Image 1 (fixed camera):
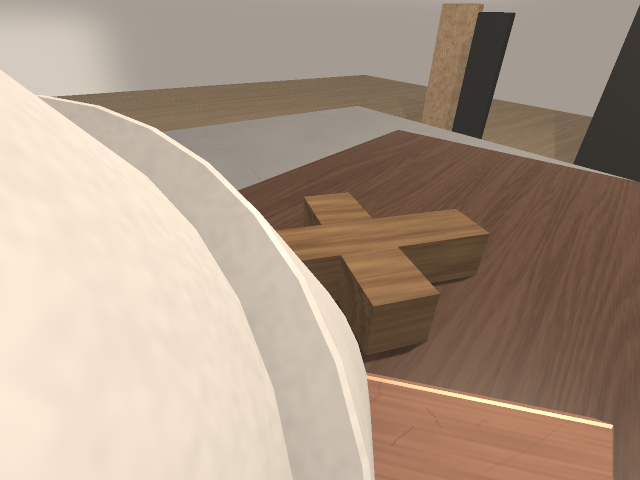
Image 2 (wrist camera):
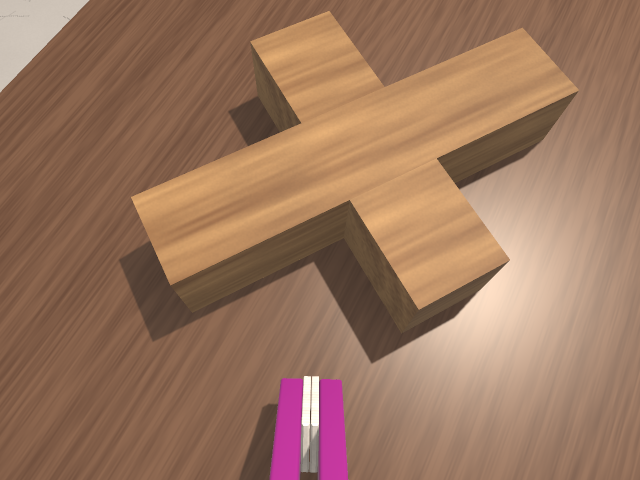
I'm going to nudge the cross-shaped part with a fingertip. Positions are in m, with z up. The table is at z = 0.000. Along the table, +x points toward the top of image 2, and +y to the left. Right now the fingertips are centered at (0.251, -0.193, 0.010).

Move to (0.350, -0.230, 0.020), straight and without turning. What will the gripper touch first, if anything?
The cross-shaped part

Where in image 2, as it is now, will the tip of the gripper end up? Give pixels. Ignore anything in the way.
(423, 90)

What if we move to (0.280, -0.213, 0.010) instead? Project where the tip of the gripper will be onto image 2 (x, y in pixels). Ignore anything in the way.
(377, 300)

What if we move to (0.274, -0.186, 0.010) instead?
(286, 316)
